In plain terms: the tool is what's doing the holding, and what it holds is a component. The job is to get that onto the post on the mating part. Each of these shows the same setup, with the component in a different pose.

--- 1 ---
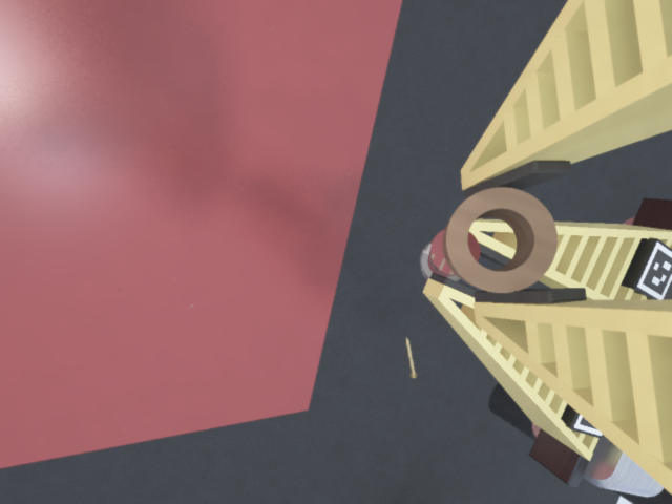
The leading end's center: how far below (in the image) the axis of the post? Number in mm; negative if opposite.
-1.4

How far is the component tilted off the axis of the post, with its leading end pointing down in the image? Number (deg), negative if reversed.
-2.2

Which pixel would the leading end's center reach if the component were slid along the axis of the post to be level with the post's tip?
x=488, y=244

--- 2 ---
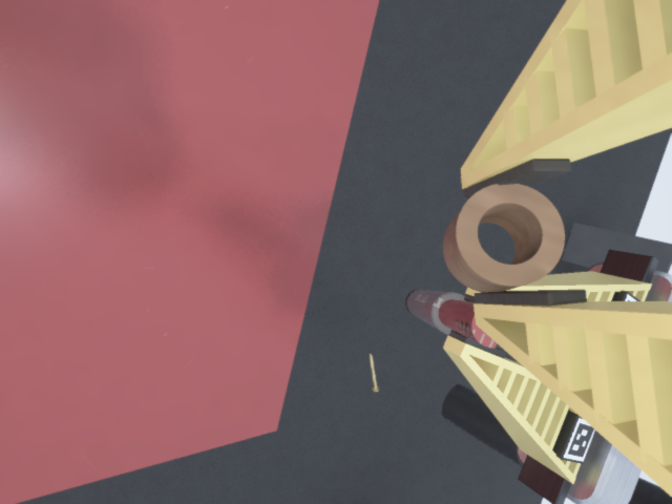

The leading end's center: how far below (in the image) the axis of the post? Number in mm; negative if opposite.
-17.6

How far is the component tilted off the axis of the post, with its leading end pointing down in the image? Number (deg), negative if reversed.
+5.9

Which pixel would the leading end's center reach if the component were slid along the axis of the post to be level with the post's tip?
x=467, y=254

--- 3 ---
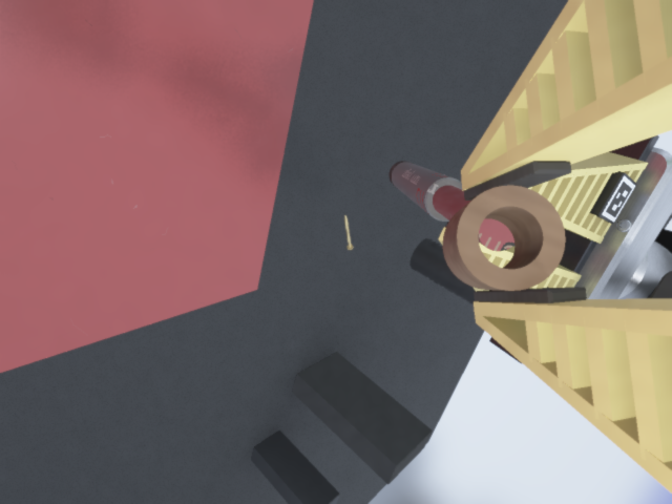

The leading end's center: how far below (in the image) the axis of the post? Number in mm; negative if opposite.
+0.7

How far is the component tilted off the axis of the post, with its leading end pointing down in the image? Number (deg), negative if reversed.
+19.4

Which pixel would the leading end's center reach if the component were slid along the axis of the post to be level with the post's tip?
x=470, y=233

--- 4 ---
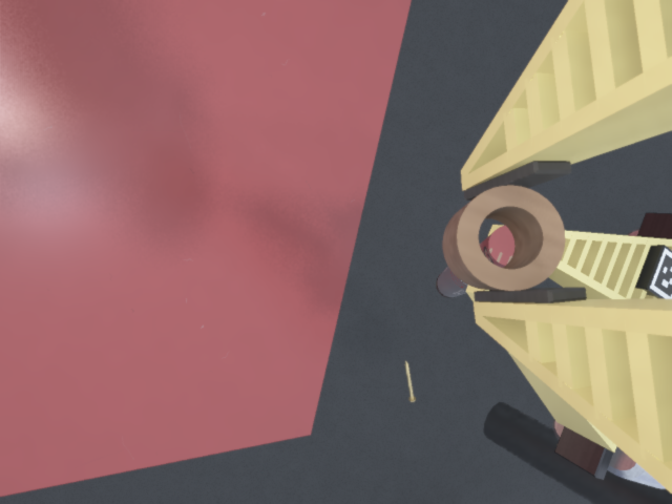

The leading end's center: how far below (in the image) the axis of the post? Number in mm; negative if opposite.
+2.3

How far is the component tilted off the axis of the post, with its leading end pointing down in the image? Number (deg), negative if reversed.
-3.7

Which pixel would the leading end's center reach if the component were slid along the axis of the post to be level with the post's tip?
x=474, y=255

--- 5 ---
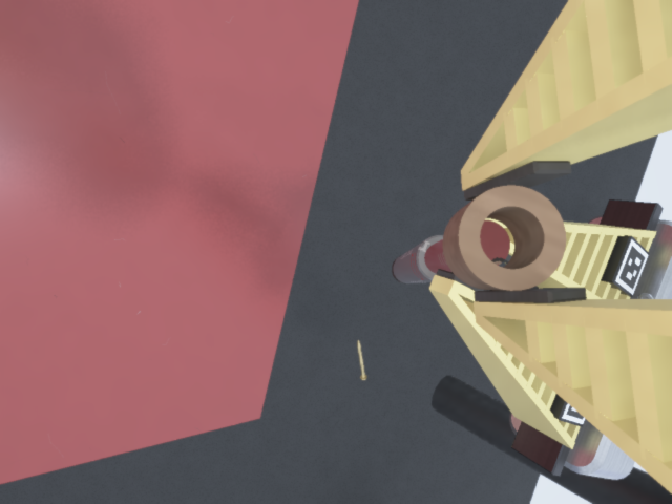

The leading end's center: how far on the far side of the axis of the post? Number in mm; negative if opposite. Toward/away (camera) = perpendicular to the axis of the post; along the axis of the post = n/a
+0.2

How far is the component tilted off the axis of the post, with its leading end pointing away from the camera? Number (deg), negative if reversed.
0.0

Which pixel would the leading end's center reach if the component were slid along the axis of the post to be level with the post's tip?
x=487, y=245

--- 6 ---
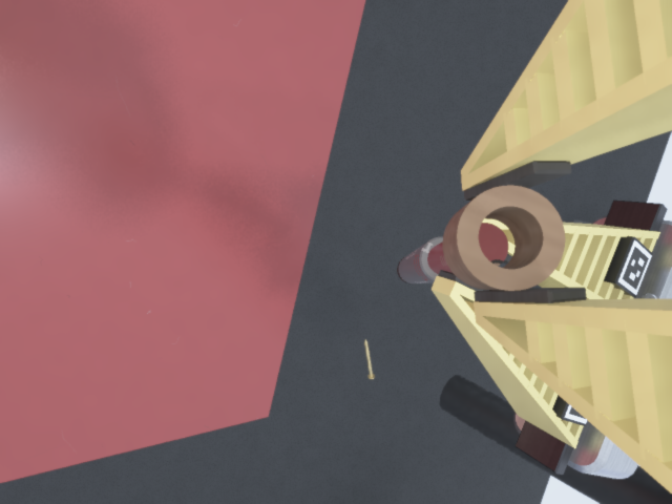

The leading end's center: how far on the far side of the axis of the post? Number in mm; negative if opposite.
0.0

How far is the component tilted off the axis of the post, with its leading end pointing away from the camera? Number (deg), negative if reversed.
0.0

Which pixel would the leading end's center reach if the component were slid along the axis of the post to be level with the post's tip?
x=484, y=246

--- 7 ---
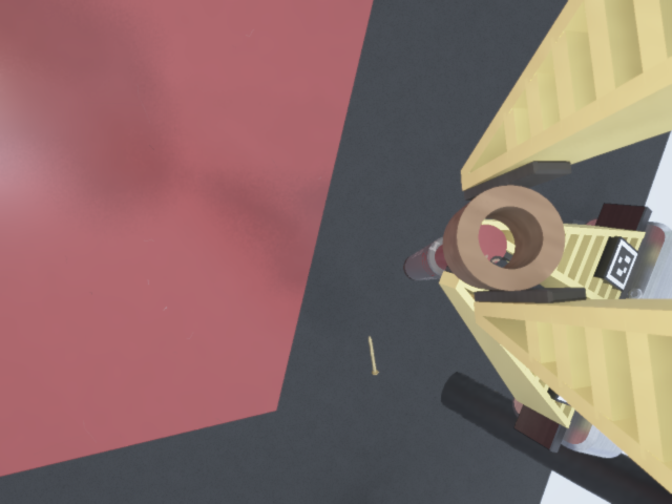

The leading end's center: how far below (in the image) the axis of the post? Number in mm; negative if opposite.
+1.8

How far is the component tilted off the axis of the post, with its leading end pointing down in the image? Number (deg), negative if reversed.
0.0

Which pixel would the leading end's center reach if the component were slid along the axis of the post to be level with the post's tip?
x=466, y=251

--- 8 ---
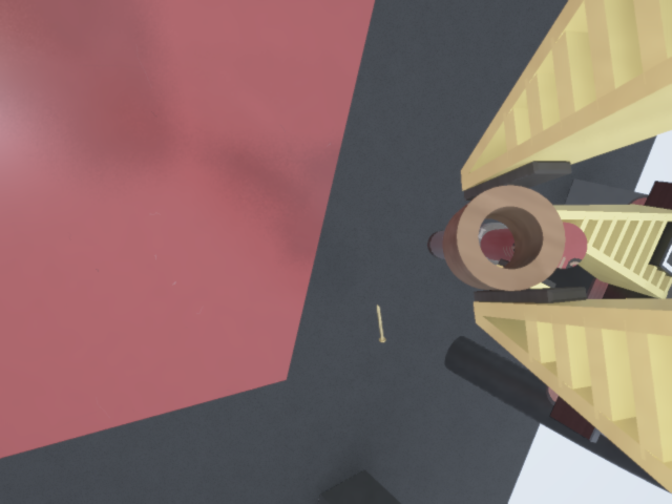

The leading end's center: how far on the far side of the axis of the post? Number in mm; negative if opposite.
-18.4

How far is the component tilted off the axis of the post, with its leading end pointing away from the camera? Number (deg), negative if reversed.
+0.6

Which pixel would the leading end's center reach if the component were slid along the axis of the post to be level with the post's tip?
x=478, y=245
